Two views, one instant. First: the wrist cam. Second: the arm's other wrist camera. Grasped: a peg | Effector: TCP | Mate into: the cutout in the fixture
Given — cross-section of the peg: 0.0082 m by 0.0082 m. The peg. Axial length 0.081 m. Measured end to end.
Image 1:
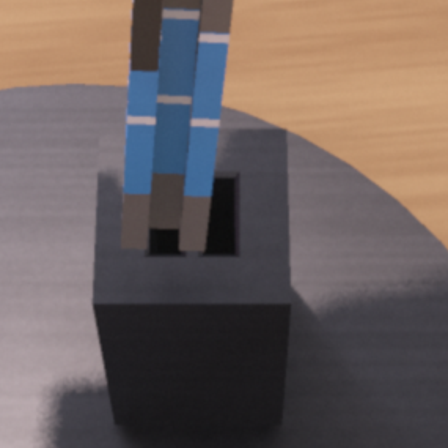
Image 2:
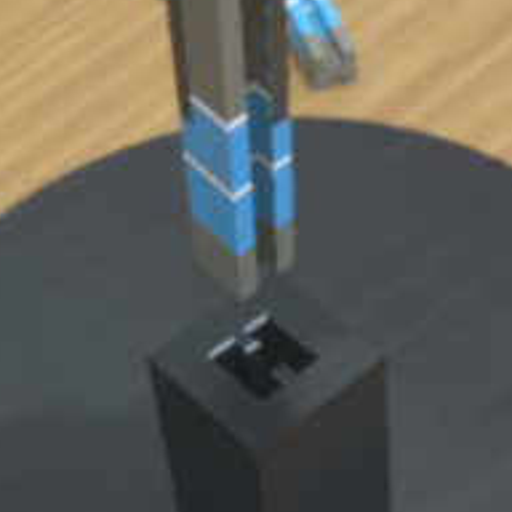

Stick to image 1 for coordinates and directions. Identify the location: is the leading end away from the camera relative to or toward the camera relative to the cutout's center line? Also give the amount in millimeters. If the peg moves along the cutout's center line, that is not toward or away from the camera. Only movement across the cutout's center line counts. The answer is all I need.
5.2 mm toward

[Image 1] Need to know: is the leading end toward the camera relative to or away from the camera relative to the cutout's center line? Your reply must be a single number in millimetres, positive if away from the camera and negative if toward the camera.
-5.2

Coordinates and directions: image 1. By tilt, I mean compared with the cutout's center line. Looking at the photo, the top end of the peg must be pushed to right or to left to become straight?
left

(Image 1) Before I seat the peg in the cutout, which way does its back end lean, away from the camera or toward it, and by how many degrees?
Away from the camera, by 9 degrees.

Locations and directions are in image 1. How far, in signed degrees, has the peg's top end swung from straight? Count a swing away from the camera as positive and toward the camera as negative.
+9°
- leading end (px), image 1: (163, 215)
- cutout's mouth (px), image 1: (192, 213)
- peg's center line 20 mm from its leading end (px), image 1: (173, 86)
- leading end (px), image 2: (244, 260)
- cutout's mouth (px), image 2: (264, 355)
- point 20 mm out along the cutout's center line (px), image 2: (250, 237)
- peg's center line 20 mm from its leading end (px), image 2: (237, 155)
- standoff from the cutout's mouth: 10.6 mm
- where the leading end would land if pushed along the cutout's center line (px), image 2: (252, 320)
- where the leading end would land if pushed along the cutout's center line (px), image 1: (167, 259)
